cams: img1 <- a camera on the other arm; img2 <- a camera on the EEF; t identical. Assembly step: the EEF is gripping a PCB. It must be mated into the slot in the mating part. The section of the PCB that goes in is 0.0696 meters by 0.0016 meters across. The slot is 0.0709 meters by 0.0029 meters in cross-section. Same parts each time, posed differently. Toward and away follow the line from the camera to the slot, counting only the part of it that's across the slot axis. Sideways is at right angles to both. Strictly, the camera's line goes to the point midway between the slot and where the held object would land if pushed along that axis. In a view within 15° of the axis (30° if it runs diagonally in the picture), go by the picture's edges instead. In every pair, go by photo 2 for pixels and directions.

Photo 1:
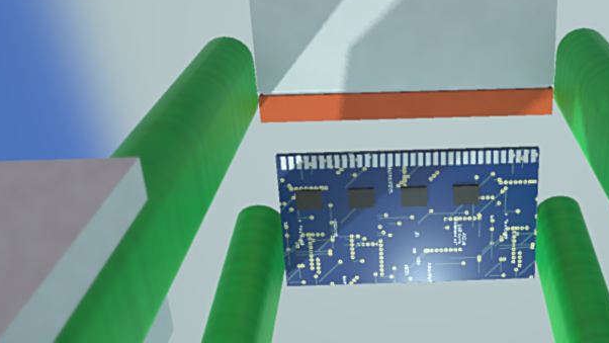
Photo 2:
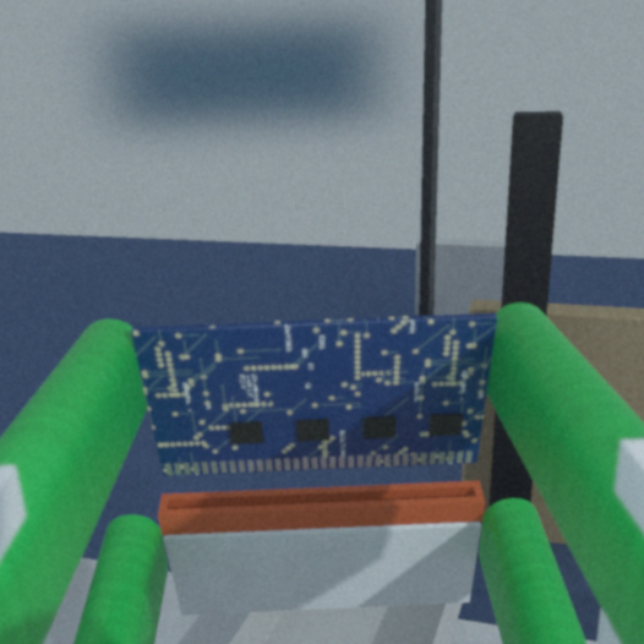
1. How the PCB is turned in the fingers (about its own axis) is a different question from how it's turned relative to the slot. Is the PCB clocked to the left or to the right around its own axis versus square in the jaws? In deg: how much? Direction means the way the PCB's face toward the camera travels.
0°

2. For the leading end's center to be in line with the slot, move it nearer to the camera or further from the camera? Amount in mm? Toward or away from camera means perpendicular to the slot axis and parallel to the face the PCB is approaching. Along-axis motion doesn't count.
0.0 mm

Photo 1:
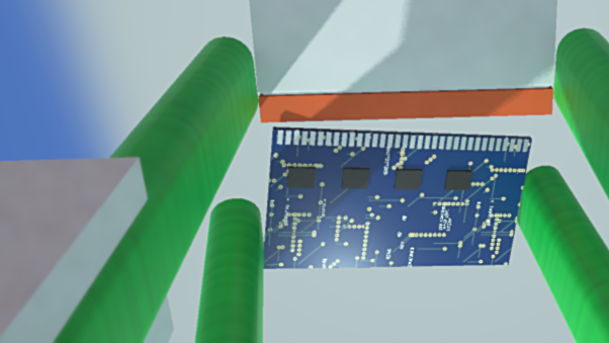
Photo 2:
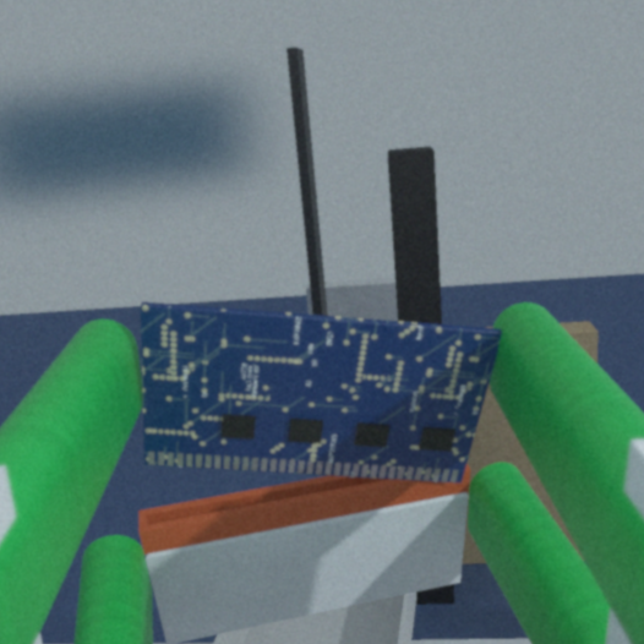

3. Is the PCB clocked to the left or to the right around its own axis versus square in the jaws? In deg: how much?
0°

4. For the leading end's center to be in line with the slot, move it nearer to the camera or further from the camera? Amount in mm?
Nearer, 0.2 mm

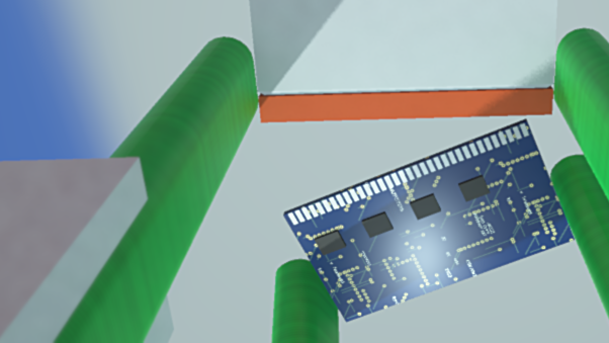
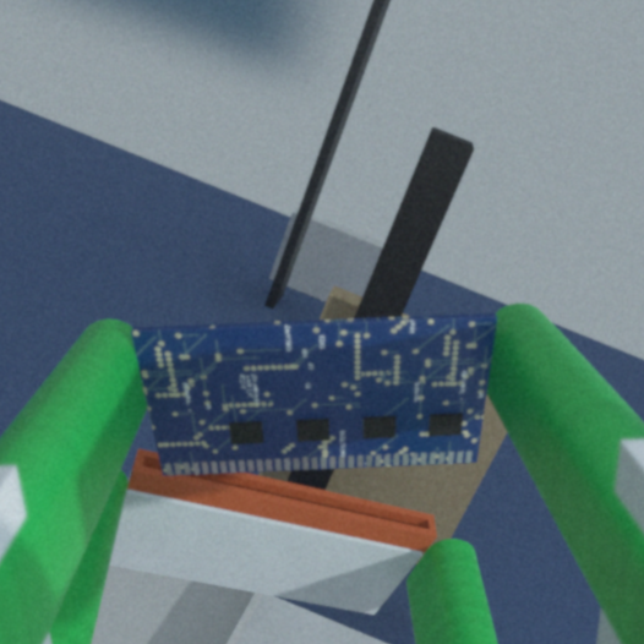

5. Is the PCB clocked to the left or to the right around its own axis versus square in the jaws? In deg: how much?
0°

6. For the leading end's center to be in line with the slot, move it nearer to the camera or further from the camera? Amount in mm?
Further, 1.3 mm

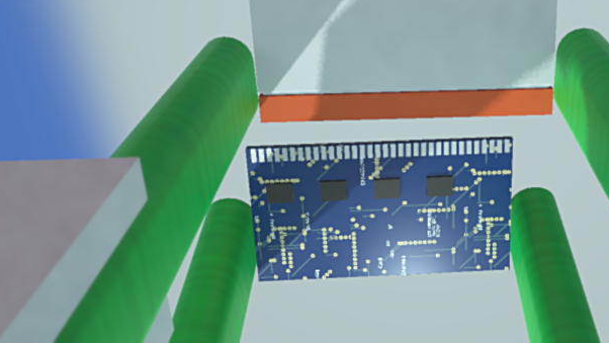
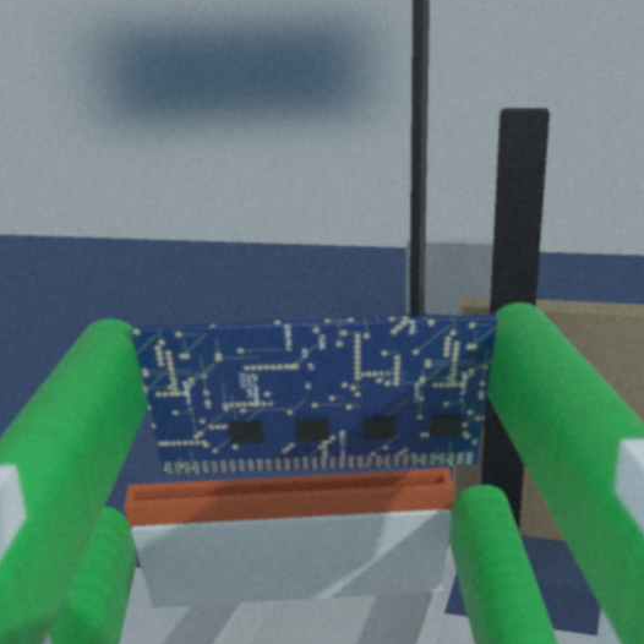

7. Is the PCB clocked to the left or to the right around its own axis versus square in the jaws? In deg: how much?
Left, 1°

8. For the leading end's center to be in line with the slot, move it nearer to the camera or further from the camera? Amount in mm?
Further, 1.1 mm
